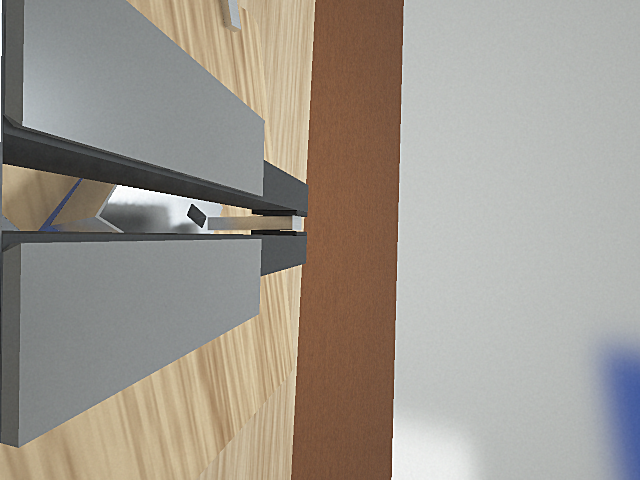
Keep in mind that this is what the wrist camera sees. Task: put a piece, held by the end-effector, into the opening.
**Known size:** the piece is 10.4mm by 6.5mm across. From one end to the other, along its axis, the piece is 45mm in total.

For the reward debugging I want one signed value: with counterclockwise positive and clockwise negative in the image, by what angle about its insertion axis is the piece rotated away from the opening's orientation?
33°
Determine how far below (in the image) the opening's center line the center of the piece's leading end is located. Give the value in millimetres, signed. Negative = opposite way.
+5
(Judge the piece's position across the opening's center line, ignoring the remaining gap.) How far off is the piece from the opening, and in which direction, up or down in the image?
5 mm down
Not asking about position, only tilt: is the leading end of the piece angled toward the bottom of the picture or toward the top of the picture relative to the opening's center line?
Up
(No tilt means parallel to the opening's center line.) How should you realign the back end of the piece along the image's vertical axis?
Tilt it up
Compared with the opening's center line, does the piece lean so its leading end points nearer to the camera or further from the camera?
Nearer
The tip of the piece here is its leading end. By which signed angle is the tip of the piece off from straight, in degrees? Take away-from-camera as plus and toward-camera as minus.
-2°
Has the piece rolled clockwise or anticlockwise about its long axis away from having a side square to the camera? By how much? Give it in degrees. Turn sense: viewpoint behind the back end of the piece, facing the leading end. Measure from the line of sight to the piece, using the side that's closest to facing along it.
3 degrees clockwise
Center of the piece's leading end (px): [214, 224]
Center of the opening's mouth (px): [197, 216]
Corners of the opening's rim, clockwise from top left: [191, 202], [207, 216], [202, 228], [186, 215]
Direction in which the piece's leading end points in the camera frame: [-0.95, -0.01, 0.32]
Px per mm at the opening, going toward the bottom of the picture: 2.0
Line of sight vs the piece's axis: 53 degrees
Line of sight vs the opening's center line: 47 degrees
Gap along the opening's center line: 10 mm
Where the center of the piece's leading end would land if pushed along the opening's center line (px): [199, 226]
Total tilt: 7 degrees
